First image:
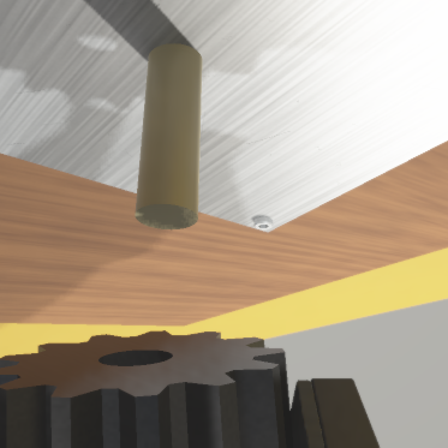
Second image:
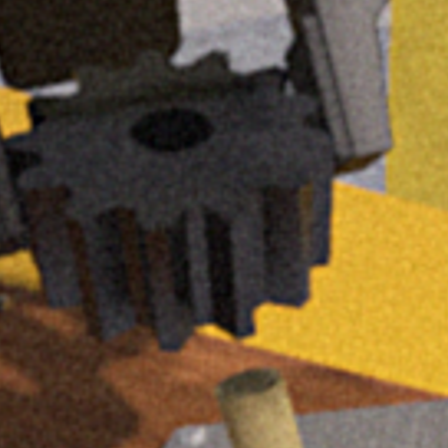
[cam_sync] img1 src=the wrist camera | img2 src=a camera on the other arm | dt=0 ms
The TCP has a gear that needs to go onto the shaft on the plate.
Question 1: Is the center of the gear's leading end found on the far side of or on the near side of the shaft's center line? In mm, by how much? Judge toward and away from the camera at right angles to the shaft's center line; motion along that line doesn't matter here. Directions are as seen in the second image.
Far side, 2 mm

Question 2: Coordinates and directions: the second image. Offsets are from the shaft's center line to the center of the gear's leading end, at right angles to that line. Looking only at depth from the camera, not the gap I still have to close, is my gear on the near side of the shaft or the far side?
It's on the far side.

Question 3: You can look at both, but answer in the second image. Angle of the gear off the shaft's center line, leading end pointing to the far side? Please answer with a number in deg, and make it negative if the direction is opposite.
23.3

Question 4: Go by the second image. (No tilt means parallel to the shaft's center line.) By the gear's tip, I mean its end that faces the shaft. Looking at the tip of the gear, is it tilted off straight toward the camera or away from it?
Away

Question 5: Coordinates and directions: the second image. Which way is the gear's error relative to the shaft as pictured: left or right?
Left

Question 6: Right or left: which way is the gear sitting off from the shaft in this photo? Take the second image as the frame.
left

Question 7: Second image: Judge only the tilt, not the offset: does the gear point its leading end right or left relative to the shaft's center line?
Left
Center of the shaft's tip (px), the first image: [166, 217]
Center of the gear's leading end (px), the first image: [135, 357]
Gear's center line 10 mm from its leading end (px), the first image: [139, 445]
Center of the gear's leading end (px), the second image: [183, 248]
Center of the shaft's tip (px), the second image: [248, 382]
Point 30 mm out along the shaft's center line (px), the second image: [185, 164]
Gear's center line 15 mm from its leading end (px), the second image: [173, 146]
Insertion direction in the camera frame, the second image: [0.23, 0.89, 0.40]
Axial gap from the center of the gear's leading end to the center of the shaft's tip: 20 mm
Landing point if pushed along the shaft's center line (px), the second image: [224, 384]
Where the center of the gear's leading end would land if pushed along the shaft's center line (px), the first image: [146, 210]
